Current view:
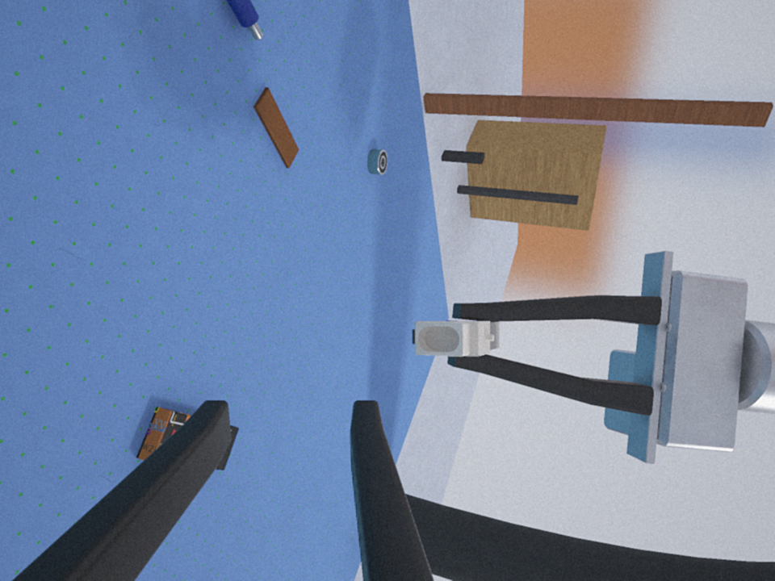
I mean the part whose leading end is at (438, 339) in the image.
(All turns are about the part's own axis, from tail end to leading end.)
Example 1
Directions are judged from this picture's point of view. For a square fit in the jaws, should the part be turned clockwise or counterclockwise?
clockwise

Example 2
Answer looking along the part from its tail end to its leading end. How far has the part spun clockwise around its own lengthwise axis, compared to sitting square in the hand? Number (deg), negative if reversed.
+5.9
